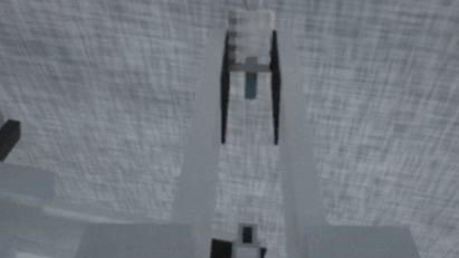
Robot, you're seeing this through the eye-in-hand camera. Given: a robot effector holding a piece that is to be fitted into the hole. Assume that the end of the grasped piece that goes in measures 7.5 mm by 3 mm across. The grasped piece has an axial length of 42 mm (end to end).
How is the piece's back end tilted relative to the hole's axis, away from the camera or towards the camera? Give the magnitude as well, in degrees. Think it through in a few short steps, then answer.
If it were straight, the piece would be seen about 60° from end-on
It's seen about 79° from end-on
Its back end leans 79 - 60 = 19° away from the camera, so its tip points towards the camera
Answer: 19° away
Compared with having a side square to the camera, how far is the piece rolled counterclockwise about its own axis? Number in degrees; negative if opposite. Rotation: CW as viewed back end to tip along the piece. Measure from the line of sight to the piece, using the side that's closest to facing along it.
-5
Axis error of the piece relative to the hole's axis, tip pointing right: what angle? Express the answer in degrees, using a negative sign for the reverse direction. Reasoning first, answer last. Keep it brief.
Tip at [250, 97]
20 mm back along its center line: [252, 30]
If it were straight, that would be at [254, 36]
The difference has a component of 3.2 px left
At about 3.47 px/mm, that's 3.2 / 3.47 = 0.9 mm
Its back end leans asin(0.9 / 20) = 3° that way, so its tip points right
Answer: 3
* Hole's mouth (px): [247, 234]
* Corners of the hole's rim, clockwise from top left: [243, 225], [252, 226], [252, 243], [242, 242]
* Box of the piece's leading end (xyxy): [244, 95, 256, 99]
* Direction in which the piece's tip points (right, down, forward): [-0.02, 0.99, 0.15]
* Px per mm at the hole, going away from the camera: 2.1
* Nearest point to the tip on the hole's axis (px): [257, 99]
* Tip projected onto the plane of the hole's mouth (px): [242, 232]
